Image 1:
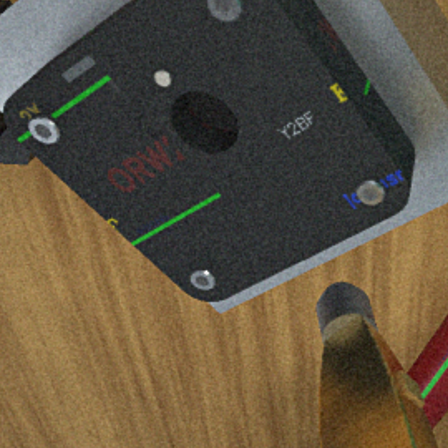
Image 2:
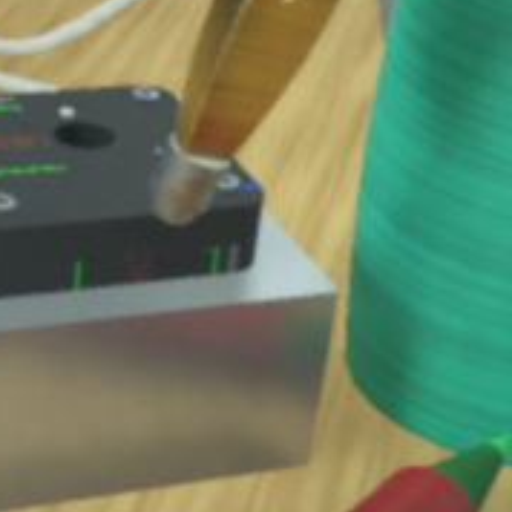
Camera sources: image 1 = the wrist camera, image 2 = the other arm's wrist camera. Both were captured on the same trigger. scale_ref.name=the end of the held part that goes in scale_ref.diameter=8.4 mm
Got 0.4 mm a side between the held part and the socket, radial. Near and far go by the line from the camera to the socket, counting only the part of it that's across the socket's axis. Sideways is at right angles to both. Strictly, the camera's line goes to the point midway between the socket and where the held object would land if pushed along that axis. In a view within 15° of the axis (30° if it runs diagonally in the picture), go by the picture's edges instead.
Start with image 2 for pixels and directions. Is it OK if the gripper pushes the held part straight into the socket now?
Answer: Not yet. Tilt the held part's back end 17° left, pivoting on its tip. Move the held part 13.1 mm left and 29.2 mm farther from the camera. Then slide it straight in.
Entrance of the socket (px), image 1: (204, 123)
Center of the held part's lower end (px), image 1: (340, 295)
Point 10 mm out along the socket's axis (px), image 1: (181, 160)
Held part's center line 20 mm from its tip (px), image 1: (361, 381)
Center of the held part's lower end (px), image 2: (169, 212)
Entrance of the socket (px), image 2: (83, 134)
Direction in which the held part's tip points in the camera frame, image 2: [-0.39, 0.81, 0.44]
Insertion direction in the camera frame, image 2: [-0.09, 0.88, 0.46]
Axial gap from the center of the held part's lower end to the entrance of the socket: 3.8 mm
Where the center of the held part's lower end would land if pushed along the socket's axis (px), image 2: (166, 237)
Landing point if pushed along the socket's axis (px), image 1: (344, 280)
